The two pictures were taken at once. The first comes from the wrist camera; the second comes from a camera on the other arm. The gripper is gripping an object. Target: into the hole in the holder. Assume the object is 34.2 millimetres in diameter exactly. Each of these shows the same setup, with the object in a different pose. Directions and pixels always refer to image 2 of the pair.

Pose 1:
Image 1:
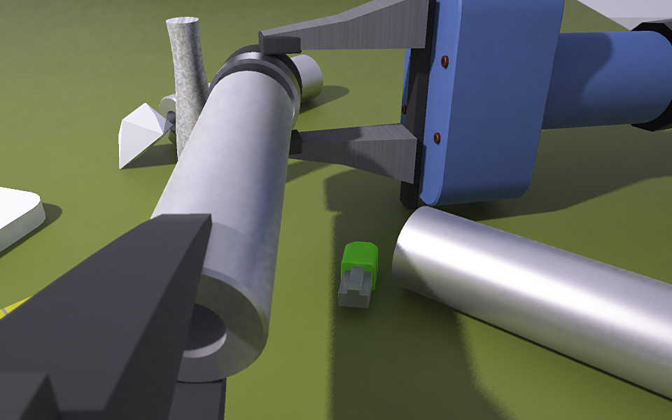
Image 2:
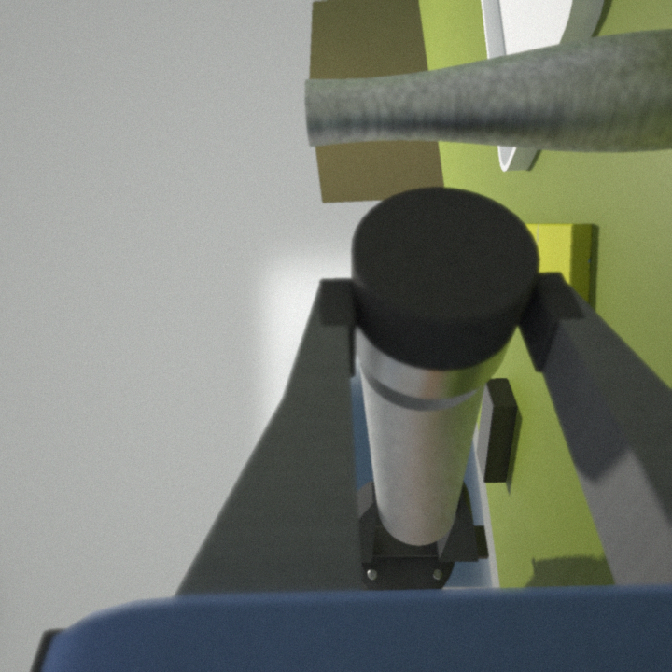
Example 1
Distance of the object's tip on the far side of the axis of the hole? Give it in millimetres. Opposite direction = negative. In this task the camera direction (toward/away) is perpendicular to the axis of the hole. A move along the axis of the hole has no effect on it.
0

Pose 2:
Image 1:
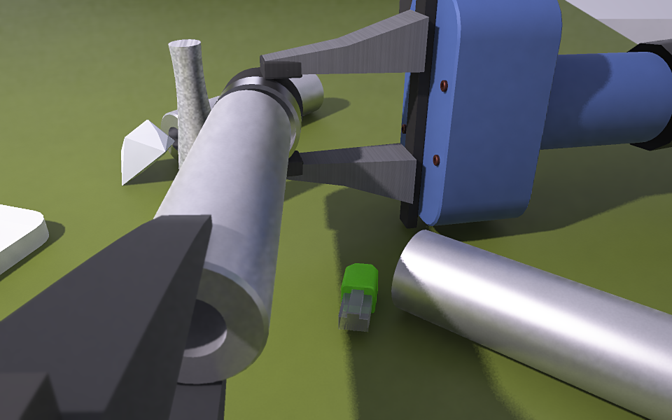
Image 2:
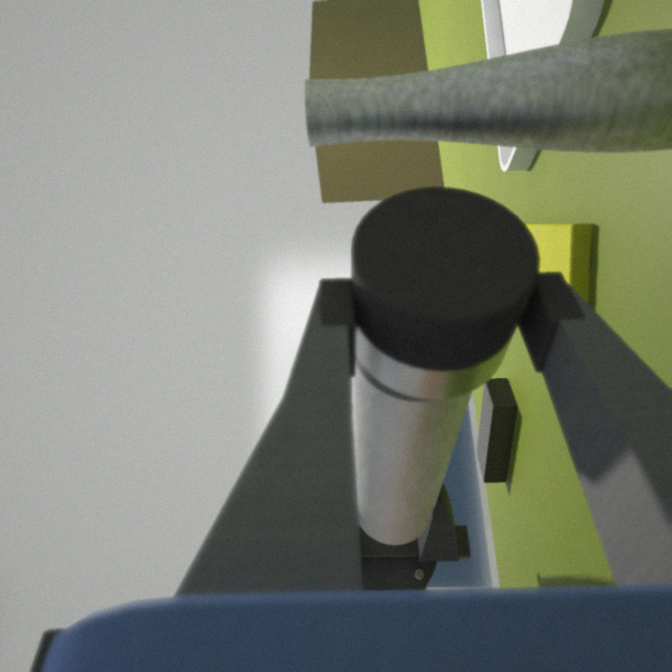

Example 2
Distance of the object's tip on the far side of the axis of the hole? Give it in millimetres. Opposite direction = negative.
+1

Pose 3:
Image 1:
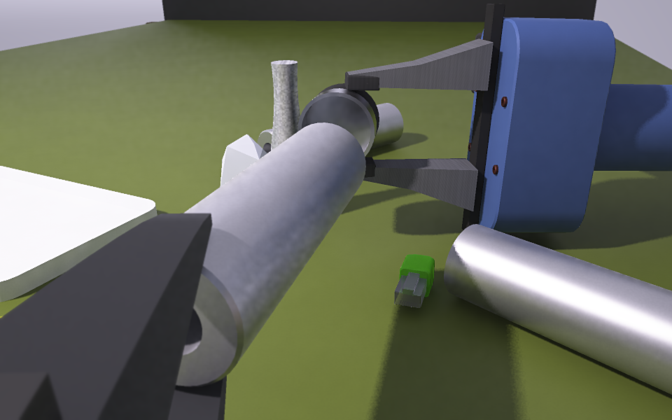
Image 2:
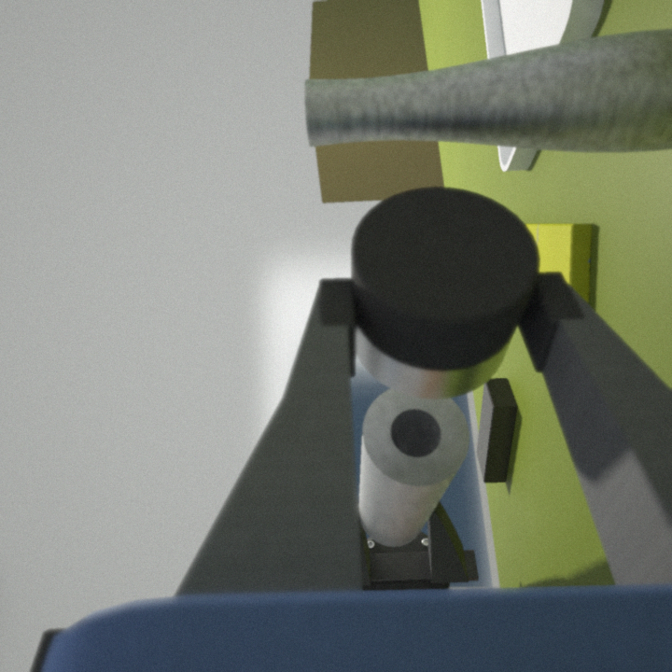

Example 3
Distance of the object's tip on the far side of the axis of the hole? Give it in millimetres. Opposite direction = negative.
-3
